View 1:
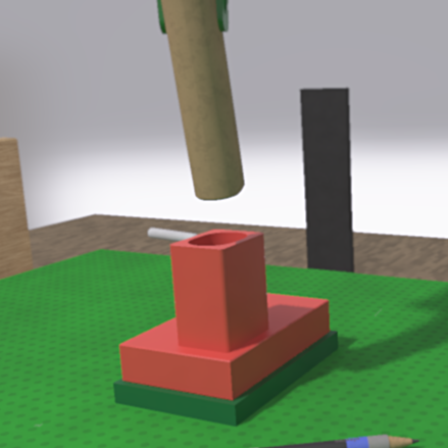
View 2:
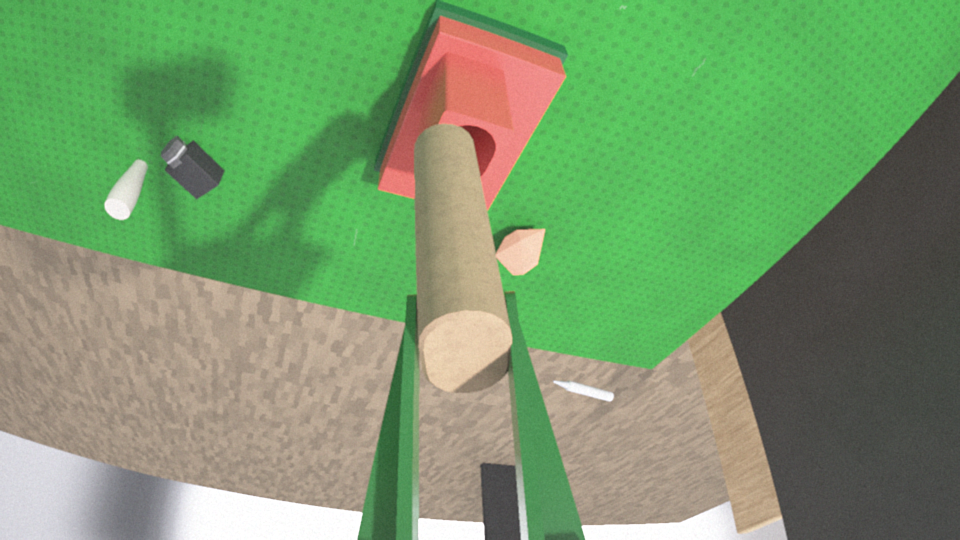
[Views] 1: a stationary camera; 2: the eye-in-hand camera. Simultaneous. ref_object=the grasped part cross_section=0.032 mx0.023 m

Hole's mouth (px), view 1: [218, 238]
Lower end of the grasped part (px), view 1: [220, 191]
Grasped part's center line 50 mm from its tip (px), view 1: [204, 88]
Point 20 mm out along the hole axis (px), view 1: [215, 200]
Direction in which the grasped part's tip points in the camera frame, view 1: [0.10, 0.93, 0.35]
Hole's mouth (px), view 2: [463, 156]
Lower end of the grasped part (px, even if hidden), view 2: [444, 159]
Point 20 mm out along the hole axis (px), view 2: [464, 185]
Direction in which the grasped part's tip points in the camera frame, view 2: [-0.10, -0.66, 0.74]
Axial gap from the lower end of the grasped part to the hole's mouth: 27.8 mm
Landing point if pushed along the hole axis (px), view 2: [444, 118]
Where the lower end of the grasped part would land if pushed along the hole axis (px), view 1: [224, 247]

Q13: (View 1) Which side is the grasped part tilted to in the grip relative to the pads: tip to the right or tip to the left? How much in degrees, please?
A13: Right, 3 degrees

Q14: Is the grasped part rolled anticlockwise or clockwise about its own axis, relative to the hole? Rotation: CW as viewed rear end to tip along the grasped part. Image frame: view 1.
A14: Anticlockwise

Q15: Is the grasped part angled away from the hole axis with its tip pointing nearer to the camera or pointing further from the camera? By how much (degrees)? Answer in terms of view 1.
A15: Further, 7 degrees

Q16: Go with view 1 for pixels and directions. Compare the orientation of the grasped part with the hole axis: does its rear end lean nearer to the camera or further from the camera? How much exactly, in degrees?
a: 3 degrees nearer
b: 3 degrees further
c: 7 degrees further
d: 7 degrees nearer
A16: d

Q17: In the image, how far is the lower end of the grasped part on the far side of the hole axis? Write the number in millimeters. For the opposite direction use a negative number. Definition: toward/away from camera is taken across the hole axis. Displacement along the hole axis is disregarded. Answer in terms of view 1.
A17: -21.7

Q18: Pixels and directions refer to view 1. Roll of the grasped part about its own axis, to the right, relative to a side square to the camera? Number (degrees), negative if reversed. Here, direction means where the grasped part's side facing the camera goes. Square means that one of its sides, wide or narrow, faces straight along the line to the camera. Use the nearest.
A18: -13

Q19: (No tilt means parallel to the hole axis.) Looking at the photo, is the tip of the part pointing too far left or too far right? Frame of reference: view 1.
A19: It's pointing too far right.

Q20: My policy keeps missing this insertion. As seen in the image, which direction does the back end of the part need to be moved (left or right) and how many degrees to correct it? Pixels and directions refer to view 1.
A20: Right, 5 degrees

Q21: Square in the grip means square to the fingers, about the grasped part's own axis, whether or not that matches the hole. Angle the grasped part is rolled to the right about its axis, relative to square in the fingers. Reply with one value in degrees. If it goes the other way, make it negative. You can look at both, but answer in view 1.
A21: 1

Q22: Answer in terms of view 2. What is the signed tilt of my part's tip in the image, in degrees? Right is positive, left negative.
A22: -3°

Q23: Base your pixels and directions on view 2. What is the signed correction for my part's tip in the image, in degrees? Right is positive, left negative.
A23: 3°
